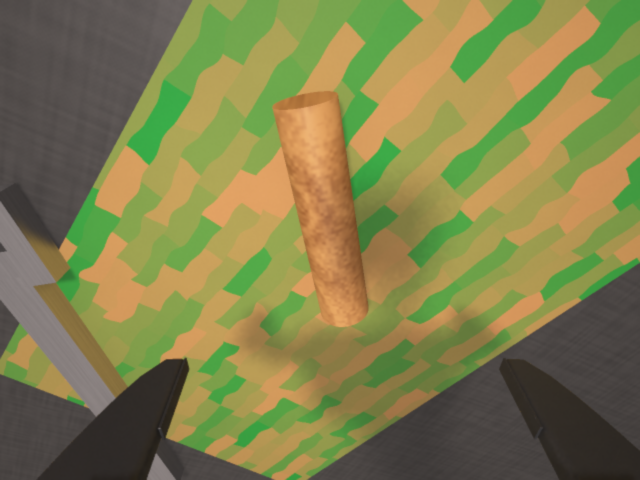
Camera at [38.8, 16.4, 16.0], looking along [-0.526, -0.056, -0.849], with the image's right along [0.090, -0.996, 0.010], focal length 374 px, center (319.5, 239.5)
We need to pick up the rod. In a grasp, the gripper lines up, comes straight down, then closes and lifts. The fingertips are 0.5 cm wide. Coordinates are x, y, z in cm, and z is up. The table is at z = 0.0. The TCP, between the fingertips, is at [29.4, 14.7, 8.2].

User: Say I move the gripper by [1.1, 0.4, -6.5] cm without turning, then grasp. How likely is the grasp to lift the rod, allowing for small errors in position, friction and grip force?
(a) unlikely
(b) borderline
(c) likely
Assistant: b

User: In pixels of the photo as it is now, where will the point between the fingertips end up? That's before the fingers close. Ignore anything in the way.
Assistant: [328, 227]

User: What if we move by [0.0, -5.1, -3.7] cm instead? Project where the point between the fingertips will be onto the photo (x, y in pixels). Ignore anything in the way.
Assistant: [464, 296]

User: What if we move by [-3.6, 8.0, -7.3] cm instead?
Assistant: [174, 287]
